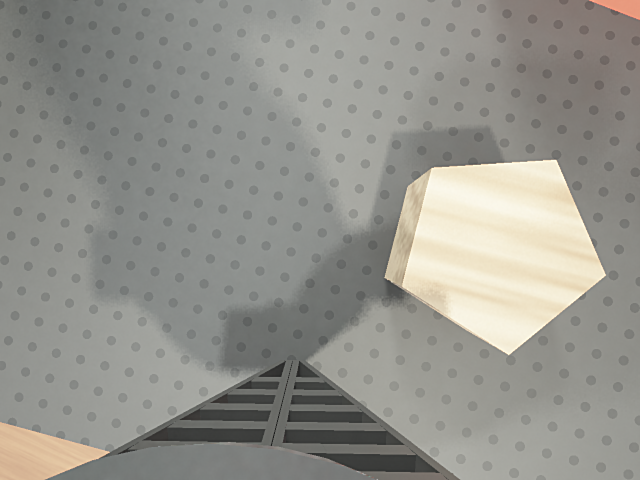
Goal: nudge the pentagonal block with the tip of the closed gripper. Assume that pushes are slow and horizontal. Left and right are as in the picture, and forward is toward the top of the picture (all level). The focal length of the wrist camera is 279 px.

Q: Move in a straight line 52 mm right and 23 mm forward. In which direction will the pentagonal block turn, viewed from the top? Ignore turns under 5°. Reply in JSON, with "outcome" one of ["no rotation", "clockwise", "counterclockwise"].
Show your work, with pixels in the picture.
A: The push goes from (293, 376) to (469, 299).
In the picture, it goes mostly right.
The center of mass is at (477, 248). Projected to the push's height, it's at (472, 248).
The push's line passes below the center of mass.
Pushing right, below the center of mass, turns it counterclockwise.
Answer: {"outcome": "counterclockwise"}
